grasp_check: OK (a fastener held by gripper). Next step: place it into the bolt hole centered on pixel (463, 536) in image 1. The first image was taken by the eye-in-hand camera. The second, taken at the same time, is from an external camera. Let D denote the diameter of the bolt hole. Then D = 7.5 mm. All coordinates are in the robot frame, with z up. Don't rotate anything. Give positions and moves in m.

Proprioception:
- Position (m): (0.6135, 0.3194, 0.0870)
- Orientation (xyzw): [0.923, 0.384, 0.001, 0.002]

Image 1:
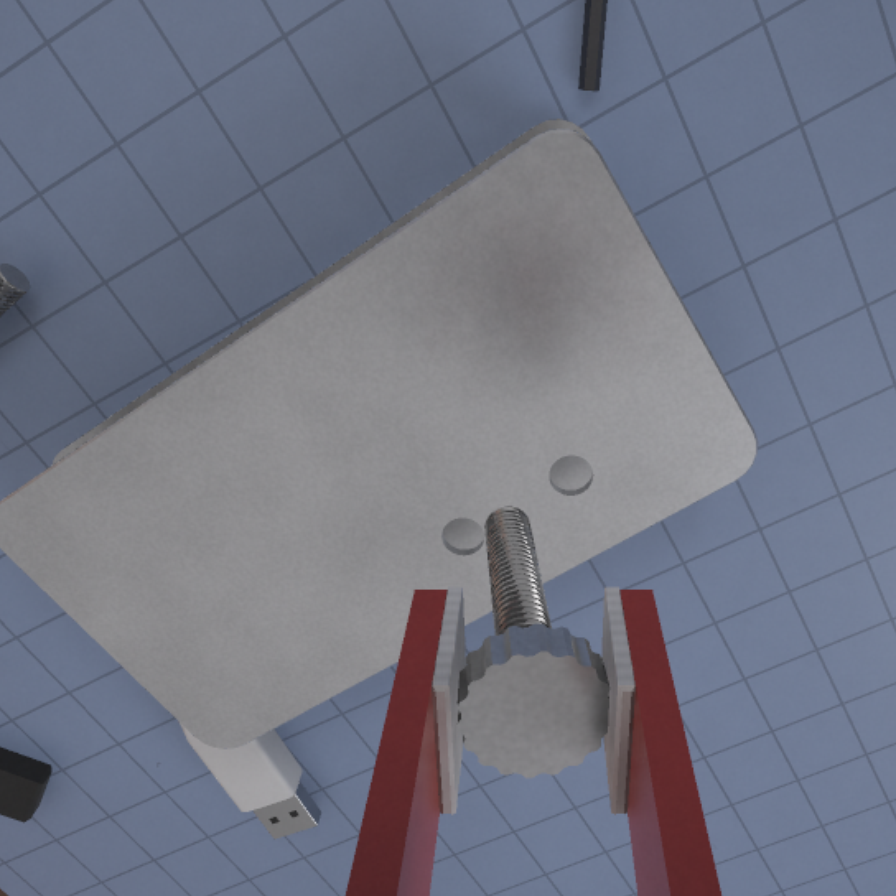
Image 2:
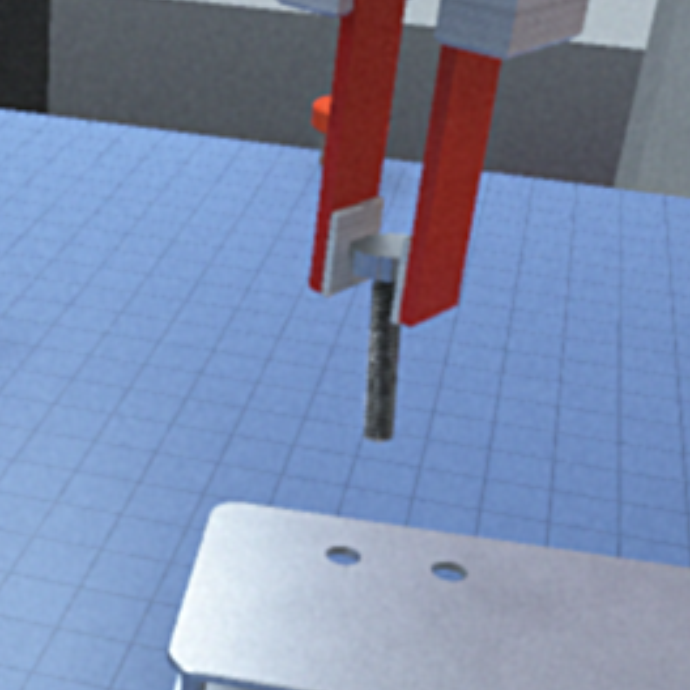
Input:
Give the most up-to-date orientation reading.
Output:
[0.923, 0.384, 0.001, 0.002]

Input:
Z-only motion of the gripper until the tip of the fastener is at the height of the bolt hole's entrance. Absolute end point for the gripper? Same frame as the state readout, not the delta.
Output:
(0.6135, 0.3194, 0.0517)
